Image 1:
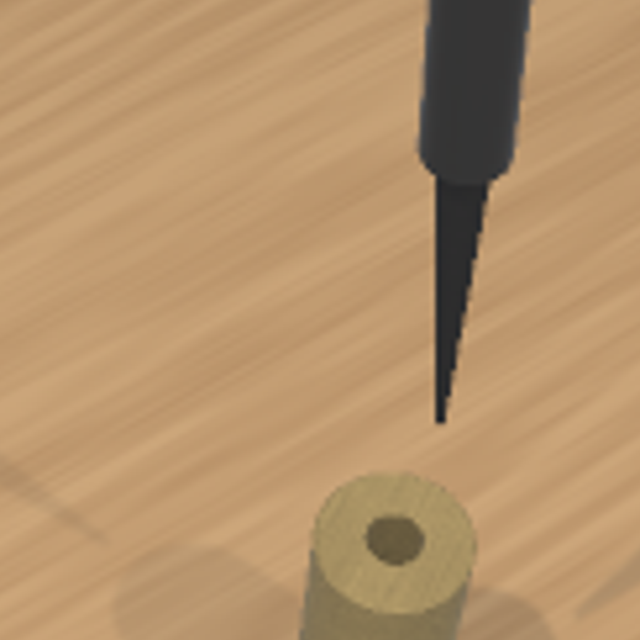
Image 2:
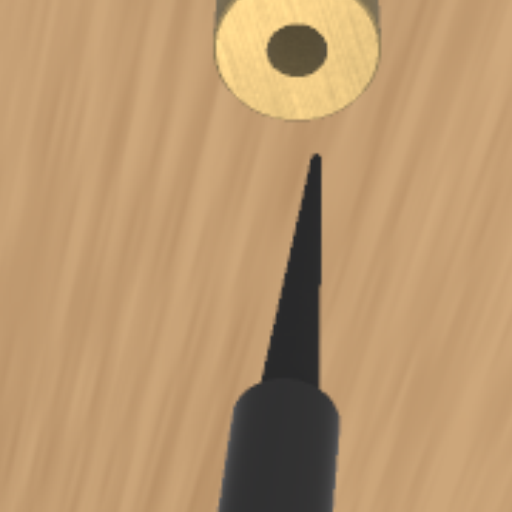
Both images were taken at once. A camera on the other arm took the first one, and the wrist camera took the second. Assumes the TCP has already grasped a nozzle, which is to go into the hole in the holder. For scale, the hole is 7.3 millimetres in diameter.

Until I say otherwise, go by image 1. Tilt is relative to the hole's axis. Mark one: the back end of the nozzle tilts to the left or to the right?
left
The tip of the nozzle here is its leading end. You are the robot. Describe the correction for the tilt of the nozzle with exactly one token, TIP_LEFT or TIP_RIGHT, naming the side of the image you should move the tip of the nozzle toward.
TIP_LEFT
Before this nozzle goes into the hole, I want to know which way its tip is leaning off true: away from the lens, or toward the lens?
Toward the lens
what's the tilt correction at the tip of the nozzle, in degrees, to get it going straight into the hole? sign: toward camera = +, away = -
-2°
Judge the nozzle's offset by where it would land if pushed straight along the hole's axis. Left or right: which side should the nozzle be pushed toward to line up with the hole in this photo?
left
